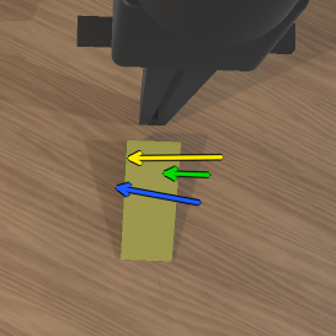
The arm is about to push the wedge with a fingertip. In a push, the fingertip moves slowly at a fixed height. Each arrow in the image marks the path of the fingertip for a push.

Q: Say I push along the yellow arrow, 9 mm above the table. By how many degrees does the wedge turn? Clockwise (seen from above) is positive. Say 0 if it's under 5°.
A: -47
